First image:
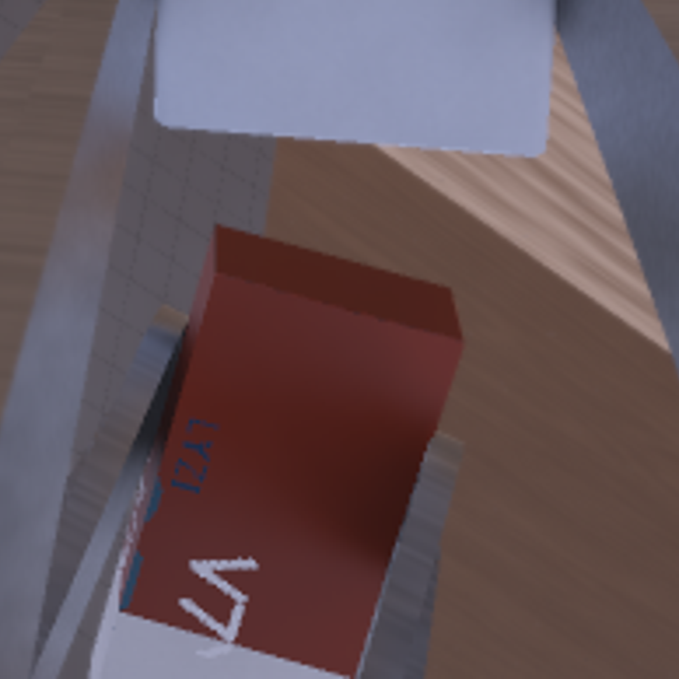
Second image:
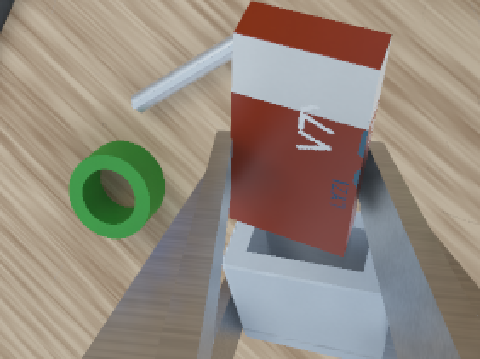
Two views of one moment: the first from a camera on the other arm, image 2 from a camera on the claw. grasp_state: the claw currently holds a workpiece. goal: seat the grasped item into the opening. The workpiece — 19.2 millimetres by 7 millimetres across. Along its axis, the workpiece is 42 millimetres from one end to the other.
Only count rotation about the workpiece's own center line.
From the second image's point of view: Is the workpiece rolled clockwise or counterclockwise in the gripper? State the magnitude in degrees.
clockwise, 16°

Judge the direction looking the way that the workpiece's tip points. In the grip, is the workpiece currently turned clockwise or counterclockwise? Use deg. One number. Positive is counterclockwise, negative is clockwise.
-16

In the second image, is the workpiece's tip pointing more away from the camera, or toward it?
away
